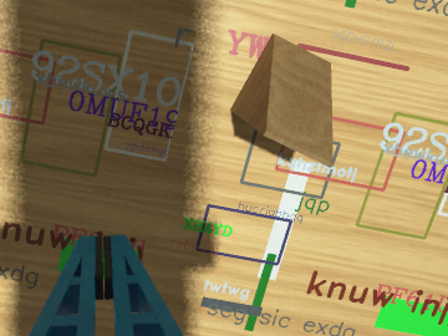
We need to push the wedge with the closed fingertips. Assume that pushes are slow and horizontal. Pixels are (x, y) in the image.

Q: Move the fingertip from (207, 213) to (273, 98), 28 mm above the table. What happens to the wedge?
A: It slides, and turns clockwise by about 30° (seen from above).
